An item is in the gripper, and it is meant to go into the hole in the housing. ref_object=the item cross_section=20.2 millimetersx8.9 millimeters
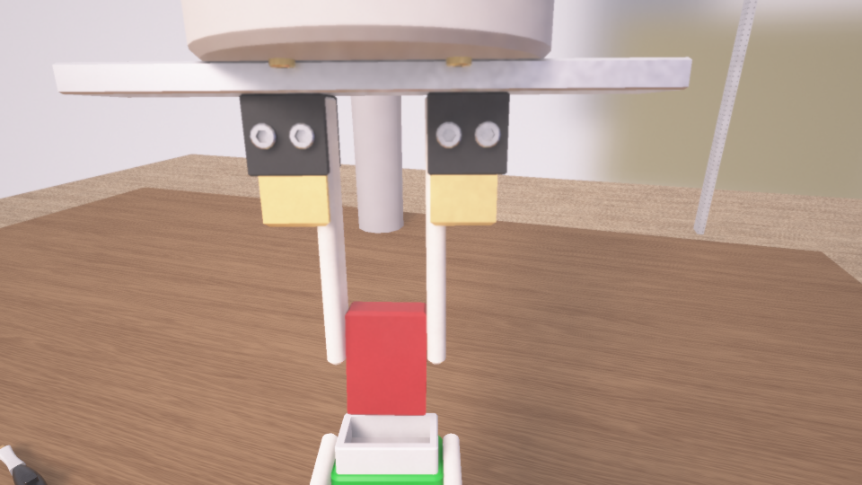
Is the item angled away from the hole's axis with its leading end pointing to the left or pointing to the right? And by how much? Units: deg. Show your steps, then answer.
Leading end at x=388, y=407
20 mm back along its center line: x=387, y=337
If it were straight, that would be at x=386, y=339
The difference has a component of 1.7 px to the right
At about 3.9 px/mm, that's 1.7 / 3.9 = 0.4 mm
Its rear end leans asin(0.4 / 20) = 1° that way, so its leading end points to the left
=> left, 1°
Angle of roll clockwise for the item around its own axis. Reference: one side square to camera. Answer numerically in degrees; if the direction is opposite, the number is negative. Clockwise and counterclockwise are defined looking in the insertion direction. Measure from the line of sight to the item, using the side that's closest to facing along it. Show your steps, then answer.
Across its leading end, its midline runs from x=353, y=407 to x=422, y=408
Square to the camera, that would run from x=353, y=409 to x=422, y=406
So it's rolled about 5° clockwise
=> 5
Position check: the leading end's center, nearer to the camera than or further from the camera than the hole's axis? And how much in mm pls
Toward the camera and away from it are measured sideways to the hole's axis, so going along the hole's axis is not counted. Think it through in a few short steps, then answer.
Leading end at x=388, y=407, hole at x=388, y=429
Gap along the axis ≈ 6.4 mm
Pushed straight in, it lands at x=388, y=428
Its miss has a component of 1.0 px further from the camera
Scale that way ≈ 2.37 px/mm
Offset = 1.0 / 2.37 = 0.4 mm
=> further, 0.4 mm
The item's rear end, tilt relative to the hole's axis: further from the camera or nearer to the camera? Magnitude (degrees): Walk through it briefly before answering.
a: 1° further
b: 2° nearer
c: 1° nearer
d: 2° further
If it were straight, the item would be seen about 56° from end-on
It's seen about 58° from end-on
Its rear end leans 58 - 56 = 2° further from the camera, so its leading end points nearer to the camera
=> d
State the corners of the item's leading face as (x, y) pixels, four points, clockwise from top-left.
x=355, y=400, x=423, y=401, x=422, y=416, x=351, y=414
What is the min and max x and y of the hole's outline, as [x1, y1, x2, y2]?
[343, 416, 430, 443]
